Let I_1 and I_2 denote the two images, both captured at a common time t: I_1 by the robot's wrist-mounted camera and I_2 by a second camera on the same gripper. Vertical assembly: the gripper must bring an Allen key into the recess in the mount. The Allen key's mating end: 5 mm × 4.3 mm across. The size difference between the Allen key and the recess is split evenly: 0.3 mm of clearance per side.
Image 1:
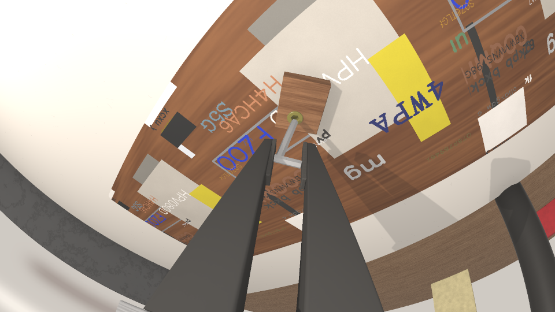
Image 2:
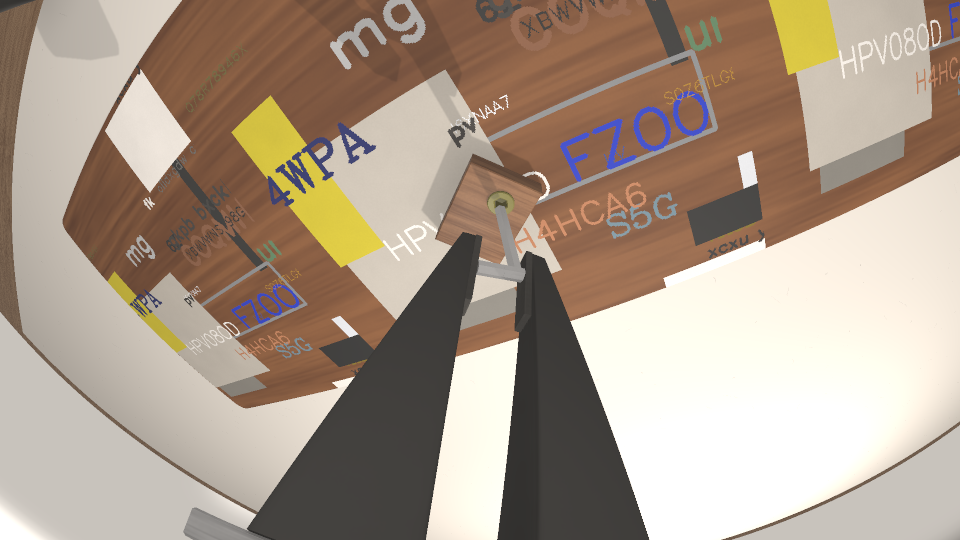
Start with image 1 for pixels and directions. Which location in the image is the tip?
(294, 121)

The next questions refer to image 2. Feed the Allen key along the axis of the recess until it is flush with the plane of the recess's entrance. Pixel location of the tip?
(500, 204)

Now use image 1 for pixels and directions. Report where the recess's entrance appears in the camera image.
(295, 118)

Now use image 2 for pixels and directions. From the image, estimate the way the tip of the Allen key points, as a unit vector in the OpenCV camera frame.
[-0.09, -0.64, 0.76]

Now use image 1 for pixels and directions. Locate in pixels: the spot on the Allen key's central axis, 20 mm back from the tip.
(287, 138)

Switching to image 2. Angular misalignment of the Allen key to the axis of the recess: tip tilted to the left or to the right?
left

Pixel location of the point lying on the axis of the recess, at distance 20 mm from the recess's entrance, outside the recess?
(498, 230)

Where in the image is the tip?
(500, 209)

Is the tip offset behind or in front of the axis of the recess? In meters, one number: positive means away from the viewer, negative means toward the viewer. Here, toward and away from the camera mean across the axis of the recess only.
0.000

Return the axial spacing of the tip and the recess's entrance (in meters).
0.004

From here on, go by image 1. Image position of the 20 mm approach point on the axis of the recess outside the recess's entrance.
(293, 135)

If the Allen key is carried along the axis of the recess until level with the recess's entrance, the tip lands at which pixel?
(295, 118)

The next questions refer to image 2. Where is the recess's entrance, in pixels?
(500, 204)

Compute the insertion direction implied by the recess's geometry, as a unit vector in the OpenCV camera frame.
[0.09, -0.61, 0.79]

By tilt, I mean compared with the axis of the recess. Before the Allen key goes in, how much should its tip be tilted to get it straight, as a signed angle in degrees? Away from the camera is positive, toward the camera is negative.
+2°

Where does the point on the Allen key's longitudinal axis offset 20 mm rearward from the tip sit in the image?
(507, 238)

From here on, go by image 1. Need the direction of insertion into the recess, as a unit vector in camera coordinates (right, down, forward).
[0.11, -0.66, 0.74]
